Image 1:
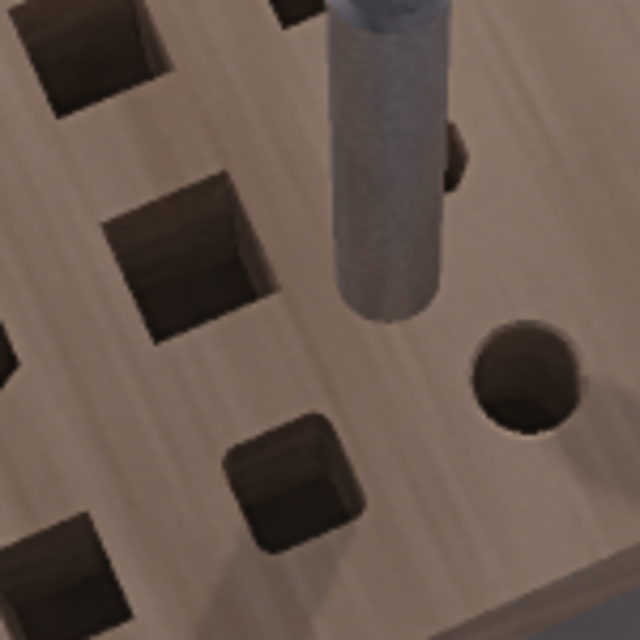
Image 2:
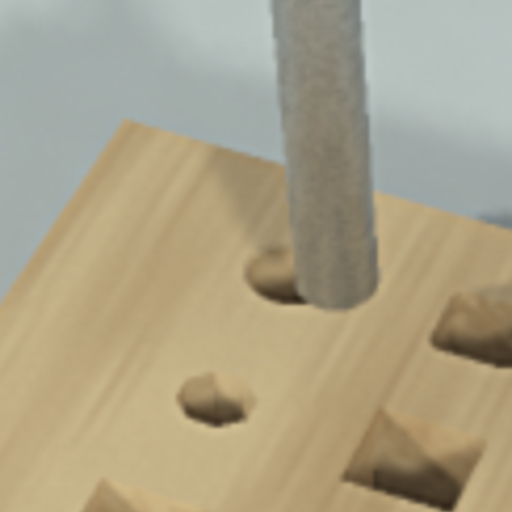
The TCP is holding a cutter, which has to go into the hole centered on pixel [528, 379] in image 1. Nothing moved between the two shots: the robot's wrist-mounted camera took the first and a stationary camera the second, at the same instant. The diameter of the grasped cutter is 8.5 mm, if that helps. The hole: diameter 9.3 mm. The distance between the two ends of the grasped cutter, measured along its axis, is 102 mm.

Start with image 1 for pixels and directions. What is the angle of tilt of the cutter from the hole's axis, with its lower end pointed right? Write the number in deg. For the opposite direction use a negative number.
0
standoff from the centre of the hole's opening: 9.3 mm

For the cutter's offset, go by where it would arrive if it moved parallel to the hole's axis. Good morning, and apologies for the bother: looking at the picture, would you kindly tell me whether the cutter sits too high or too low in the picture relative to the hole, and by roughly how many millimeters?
Too high, by 5.9 mm

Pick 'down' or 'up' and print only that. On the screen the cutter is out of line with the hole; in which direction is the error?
up
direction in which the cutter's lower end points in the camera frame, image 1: [0.00, 0.41, 0.91]
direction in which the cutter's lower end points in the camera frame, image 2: [0.08, 0.65, 0.75]
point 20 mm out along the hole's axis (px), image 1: (542, 315)
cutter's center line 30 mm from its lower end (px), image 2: (321, 73)
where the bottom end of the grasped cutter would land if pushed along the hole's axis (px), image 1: (387, 311)
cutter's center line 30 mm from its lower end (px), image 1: (388, 94)
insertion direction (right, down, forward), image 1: [-0.01, 0.24, 0.97]
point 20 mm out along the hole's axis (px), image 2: (303, 122)
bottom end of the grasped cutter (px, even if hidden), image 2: (337, 285)
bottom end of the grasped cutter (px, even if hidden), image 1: (387, 280)
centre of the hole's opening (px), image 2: (292, 273)

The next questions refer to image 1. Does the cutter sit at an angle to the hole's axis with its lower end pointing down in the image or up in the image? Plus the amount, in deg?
down, 10°

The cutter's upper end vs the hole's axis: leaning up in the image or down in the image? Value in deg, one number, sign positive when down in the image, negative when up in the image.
-10
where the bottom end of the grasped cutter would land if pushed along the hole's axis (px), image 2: (332, 354)

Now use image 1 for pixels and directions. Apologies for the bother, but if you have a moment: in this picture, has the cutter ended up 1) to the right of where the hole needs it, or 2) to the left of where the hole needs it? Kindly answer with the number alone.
2

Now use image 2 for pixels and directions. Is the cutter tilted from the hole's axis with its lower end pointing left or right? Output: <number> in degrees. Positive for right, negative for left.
6
